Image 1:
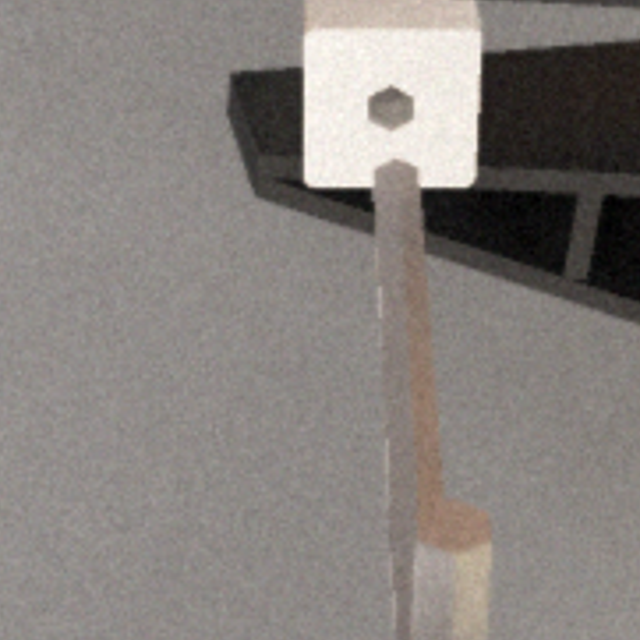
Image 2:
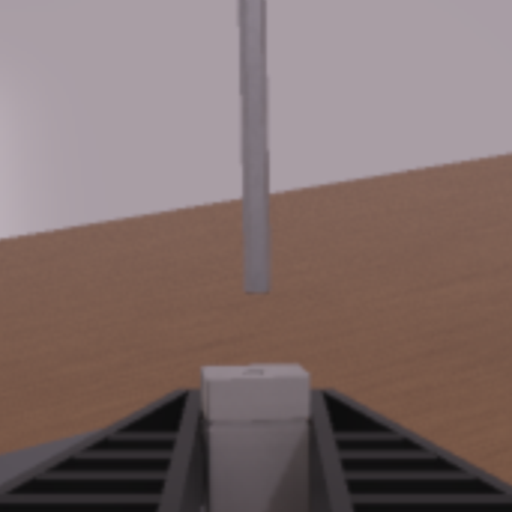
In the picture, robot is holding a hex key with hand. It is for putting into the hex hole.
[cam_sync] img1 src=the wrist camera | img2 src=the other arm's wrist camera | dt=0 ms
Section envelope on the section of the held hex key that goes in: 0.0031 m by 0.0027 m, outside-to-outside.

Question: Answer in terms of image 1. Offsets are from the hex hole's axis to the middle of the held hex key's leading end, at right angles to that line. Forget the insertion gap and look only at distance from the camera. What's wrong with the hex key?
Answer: Too close to the camera.
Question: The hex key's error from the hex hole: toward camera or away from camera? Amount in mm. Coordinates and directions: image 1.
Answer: Toward camera, 0.7 mm.
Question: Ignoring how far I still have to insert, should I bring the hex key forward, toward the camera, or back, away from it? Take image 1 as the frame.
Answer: I should bring it back.
